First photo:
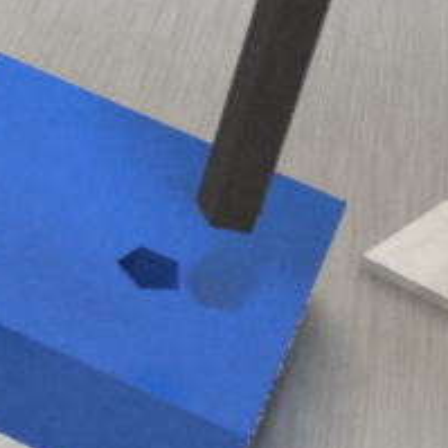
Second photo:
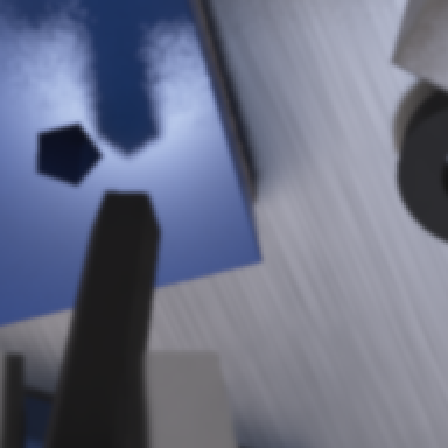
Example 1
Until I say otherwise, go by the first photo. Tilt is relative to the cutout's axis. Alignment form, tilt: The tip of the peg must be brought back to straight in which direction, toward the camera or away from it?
The tip must be brought back 2° away from the camera.
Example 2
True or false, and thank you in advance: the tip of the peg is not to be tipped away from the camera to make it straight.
False
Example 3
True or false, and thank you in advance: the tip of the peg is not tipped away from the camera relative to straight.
True
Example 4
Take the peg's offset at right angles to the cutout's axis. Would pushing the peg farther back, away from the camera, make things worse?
No
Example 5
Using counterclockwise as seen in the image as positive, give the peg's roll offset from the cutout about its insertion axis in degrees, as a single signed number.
-17
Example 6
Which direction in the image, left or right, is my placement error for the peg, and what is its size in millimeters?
Right, 7 mm
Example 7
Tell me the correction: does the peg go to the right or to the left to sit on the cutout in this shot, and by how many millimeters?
To the left, 7 millimeters
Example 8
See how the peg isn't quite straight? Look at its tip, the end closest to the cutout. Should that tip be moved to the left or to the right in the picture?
Left
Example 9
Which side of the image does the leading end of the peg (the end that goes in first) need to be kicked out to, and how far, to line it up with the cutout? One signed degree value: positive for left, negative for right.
3°
